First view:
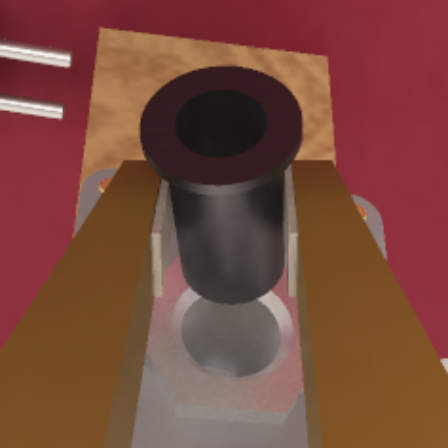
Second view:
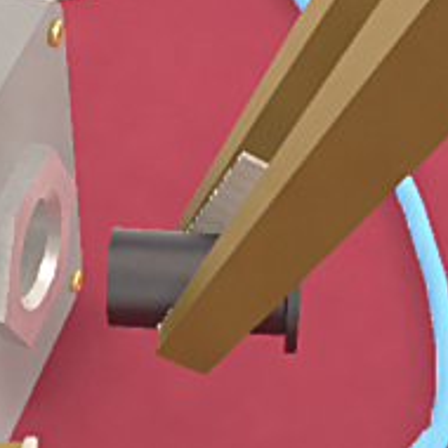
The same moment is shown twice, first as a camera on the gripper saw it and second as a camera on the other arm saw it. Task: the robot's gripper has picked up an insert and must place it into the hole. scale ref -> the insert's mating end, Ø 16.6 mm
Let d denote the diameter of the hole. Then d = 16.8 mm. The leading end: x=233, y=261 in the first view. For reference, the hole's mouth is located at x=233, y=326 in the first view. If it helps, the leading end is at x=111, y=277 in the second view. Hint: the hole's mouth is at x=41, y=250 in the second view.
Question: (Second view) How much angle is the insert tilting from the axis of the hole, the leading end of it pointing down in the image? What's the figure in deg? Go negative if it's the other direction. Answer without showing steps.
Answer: +9
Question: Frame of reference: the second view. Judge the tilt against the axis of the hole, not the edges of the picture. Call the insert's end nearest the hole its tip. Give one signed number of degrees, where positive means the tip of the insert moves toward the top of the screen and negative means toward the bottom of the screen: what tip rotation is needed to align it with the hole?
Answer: 9
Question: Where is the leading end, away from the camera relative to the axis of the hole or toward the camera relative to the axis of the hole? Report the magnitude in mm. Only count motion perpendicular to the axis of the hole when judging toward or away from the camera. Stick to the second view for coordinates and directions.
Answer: away, 4.7 mm
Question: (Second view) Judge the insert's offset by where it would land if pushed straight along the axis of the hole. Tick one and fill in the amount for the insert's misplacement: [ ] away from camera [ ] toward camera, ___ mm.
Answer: Away from camera, 4.7 mm
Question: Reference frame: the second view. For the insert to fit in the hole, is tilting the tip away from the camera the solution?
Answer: Yes
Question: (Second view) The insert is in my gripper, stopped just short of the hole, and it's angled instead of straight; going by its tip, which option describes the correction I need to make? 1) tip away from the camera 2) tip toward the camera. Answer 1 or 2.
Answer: 1
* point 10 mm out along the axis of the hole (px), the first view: x=243, y=292
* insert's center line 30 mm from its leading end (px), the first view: x=221, y=131
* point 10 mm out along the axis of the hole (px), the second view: x=98, y=262
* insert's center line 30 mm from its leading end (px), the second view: x=288, y=287
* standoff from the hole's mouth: 11.4 mm
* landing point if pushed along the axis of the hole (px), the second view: x=47, y=263
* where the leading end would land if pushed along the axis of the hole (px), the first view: x=222, y=301
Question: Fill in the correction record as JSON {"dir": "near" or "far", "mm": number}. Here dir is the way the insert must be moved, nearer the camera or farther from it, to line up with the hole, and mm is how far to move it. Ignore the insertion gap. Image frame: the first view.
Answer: {"dir": "near", "mm": 4.2}
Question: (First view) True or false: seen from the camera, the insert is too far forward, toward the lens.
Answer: False
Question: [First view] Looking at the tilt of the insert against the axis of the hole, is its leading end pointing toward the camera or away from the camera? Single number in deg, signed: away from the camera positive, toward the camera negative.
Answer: +3
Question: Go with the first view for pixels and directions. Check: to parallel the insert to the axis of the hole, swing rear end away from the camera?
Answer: yes
